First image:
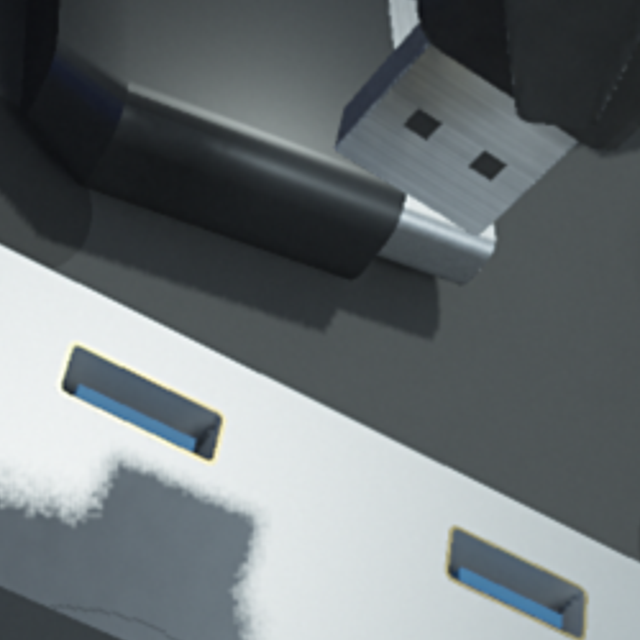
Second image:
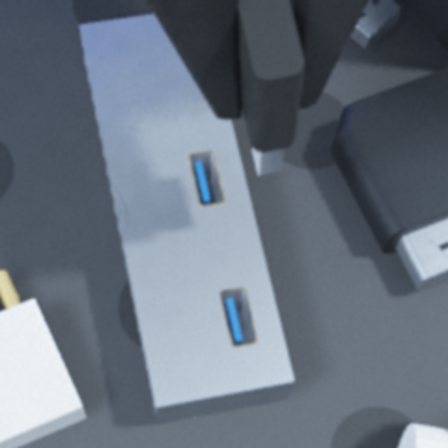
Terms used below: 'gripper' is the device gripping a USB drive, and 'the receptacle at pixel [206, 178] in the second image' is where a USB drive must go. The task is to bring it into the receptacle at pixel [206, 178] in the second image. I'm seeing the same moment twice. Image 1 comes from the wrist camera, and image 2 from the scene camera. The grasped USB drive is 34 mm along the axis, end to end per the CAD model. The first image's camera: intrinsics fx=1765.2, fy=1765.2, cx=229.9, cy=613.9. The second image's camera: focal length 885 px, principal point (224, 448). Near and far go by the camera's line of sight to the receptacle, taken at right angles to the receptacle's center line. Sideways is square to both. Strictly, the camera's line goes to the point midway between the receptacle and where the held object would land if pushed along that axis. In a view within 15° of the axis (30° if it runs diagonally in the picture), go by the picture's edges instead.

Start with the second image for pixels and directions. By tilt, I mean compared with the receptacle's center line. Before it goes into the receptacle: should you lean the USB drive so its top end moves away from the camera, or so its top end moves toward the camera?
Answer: away
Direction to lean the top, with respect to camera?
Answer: Away from the camera.
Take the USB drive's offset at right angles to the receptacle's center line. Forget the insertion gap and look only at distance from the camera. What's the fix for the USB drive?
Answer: Move it away from the camera.
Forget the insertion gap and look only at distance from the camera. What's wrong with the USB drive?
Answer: Too close to the camera.
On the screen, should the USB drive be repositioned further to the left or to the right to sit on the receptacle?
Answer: It should be repositioned further to the left.
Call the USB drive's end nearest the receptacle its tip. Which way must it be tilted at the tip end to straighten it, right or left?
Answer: left
